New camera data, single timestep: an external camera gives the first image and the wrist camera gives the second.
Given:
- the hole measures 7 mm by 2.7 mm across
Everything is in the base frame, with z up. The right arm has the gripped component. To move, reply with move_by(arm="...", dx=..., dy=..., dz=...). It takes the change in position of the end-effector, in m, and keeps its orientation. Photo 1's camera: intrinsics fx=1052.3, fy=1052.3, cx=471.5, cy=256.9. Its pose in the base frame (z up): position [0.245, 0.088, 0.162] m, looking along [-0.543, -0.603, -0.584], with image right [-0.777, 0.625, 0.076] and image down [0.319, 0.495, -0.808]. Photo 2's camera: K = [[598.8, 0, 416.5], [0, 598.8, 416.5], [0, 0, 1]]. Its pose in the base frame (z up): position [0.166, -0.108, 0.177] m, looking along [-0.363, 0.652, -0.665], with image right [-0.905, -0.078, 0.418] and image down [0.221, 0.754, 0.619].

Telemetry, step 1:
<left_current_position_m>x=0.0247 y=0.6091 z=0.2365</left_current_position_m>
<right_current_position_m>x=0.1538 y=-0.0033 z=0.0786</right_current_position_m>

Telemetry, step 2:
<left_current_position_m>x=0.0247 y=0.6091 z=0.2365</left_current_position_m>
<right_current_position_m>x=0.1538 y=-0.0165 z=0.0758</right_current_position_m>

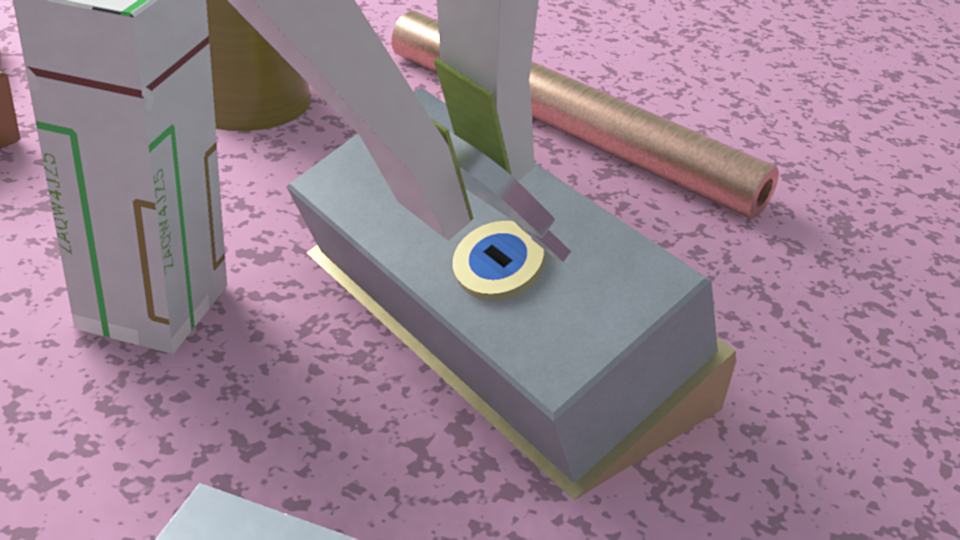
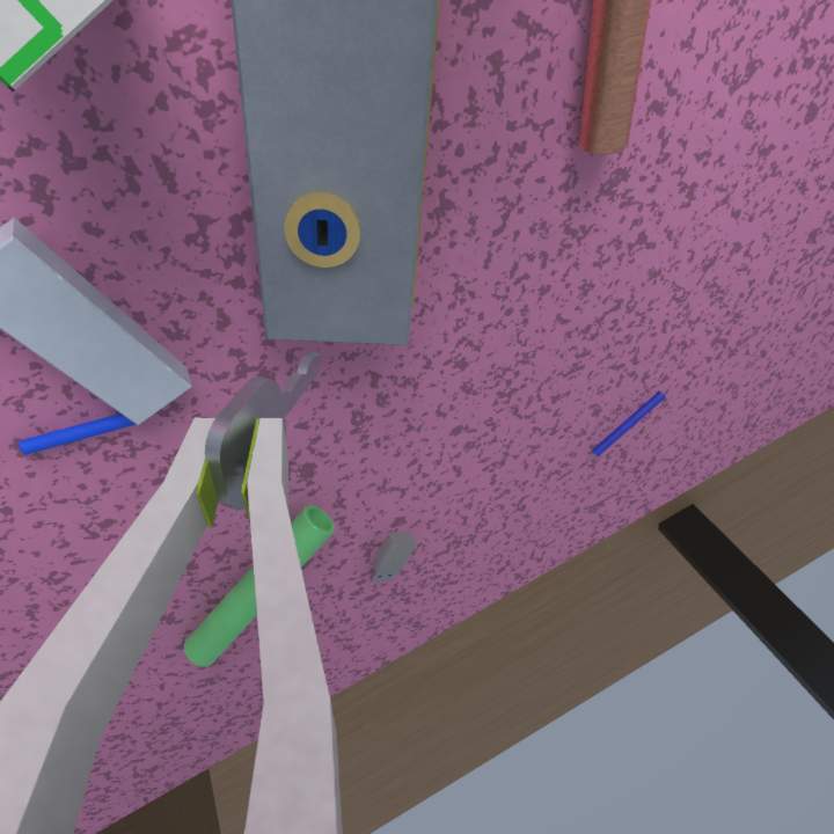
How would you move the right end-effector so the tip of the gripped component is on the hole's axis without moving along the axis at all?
move_by(arm="right", dx=-0.0002, dy=-0.0245, dz=0.0001)
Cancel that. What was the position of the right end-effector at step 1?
x=0.1538 y=-0.0033 z=0.0786
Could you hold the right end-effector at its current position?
move_by(arm="right", dx=0.0000, dy=0.0000, dz=0.0000)
